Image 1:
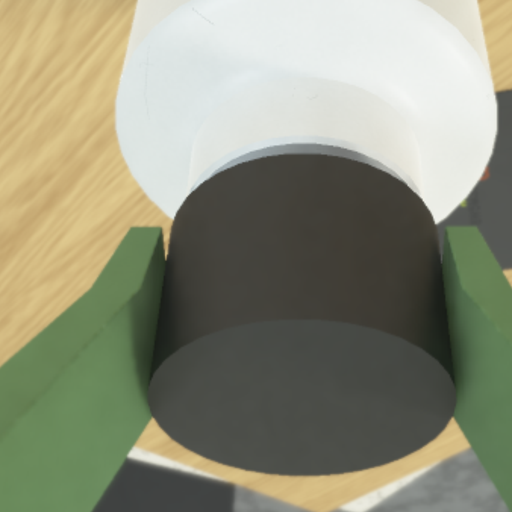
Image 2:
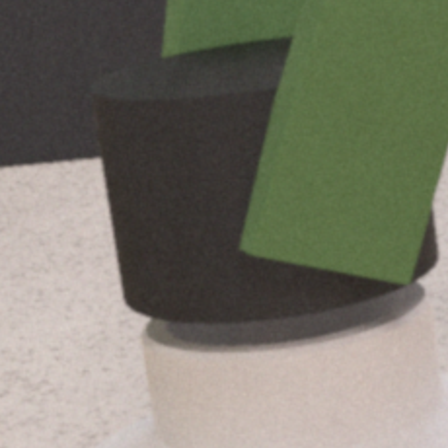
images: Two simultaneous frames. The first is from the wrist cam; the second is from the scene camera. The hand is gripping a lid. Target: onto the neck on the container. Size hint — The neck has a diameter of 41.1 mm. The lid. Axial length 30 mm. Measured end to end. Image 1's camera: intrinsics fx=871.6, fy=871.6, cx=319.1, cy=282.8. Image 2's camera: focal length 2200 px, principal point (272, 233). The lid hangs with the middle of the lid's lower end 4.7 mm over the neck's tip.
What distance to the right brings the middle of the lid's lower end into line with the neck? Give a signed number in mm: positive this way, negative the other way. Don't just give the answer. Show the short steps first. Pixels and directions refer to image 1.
Leading end at (304, 249), neck at (305, 229)
Gap along the axis ≈ 4.7 mm
Pushed straight on, it lands at (304, 228)
Its miss has a component of 0.5 px to the left
Scale that way ≈ 5.89 px/mm
Offset = 0.5 / 5.89 = 0.1 mm
Answer: 0.1
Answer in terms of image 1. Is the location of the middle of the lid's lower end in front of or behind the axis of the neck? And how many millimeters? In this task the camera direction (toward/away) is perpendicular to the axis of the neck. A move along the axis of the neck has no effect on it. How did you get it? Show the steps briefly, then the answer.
Image 1: leading end at (304, 249), neck at (305, 229)
Image 2: leading end at (281, 276), neck at (285, 309)
Let g be the gap along the axis, d the offset away from image 1's camera, and s the offset to the right in image 1
s ≈ -0.1 mm
In image 1 it looks 3.4 mm out along the axis: 0.75 g + 0.66 d = 3.4
In image 2 it looks 0.1 mm across the axis (right is positive): -0.96 d + 0.28 s = 0.1
Solving: g = 4.7 mm, d = -0.1 mm
Answer: In front, 0.1 mm
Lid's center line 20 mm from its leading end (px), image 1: (303, 350)
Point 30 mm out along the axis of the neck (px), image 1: (303, 380)
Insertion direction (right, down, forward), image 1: [0.00, -0.79, 0.62]
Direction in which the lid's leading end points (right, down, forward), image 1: [0.00, -0.79, 0.62]
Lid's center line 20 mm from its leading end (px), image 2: (261, 137)
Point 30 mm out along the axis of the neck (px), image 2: (255, 99)
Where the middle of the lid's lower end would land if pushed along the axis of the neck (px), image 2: (285, 308)
